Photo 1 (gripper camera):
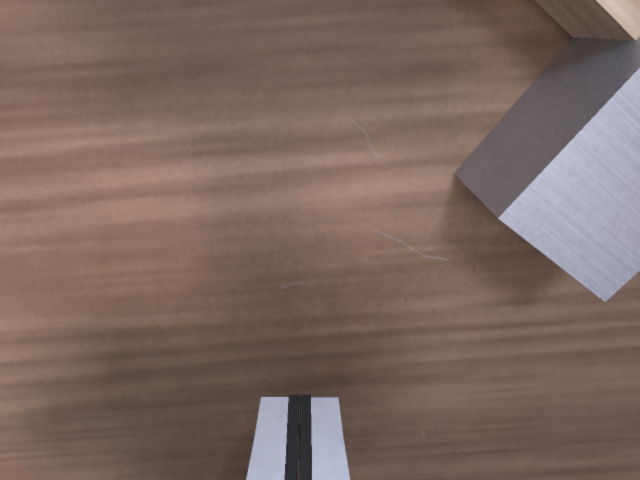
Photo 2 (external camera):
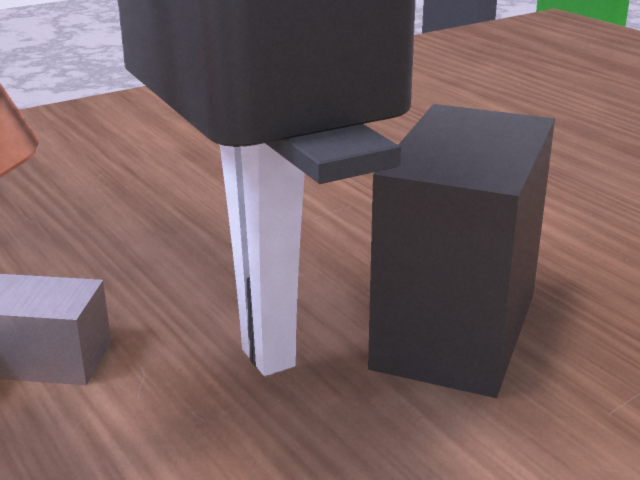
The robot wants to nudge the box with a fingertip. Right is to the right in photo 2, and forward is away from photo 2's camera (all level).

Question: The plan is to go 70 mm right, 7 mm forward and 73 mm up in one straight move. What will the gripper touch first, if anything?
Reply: The box
